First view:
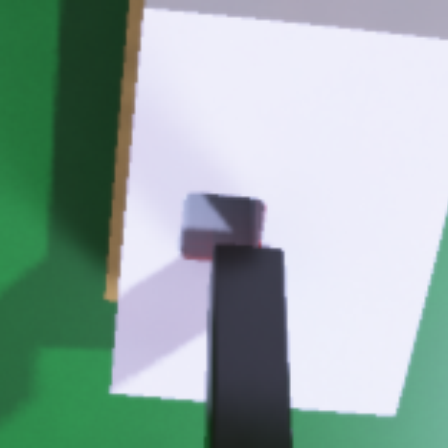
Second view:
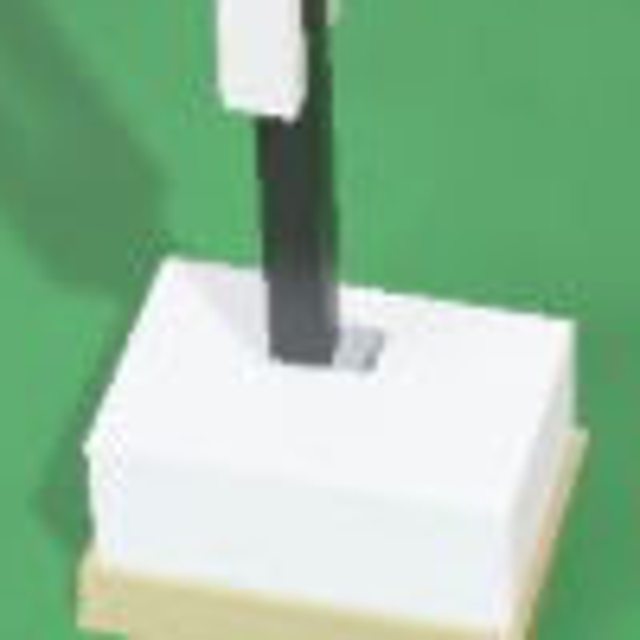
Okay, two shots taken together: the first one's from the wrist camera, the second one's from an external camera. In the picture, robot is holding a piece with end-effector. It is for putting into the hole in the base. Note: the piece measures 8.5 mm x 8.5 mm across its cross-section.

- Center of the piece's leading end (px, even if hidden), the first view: (245,271)
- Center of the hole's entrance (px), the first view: (221,229)
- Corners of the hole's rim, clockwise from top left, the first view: (185,193), (265,200), (255,263), (177,256)
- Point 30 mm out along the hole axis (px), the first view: (219,400)
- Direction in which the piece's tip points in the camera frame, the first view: [-0.01, -0.60, 0.80]
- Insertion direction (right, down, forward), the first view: [-0.01, -0.60, 0.80]
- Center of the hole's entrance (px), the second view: (346,346)
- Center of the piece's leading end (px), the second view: (306,347)
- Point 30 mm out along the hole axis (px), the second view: (338,174)
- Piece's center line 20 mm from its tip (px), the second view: (300,233)
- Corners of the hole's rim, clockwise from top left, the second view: (321,317), (388,328), (371,375), (303,363)
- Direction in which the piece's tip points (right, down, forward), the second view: [-0.02, 0.64, 0.77]
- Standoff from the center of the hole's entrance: 2 mm
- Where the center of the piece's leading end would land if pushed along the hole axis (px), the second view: (306,357)
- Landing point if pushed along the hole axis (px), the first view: (245,261)
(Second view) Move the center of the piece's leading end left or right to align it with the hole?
Right
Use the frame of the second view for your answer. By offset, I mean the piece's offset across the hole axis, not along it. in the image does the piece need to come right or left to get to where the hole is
right
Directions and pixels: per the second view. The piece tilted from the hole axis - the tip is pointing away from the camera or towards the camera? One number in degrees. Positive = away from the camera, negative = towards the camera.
0
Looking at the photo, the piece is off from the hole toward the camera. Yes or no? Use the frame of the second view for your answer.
Yes
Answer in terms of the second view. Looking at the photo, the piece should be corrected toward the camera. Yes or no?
No
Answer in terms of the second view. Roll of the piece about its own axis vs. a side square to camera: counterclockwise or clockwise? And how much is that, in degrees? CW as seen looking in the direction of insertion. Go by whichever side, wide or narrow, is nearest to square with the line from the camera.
Hard to tell from this view: somewhere between 28° clockwise and 7° counterclockwise. A closer look or another angle would help.
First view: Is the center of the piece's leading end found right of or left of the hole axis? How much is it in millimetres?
3 mm right
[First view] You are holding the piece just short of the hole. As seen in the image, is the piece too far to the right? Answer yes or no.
Yes
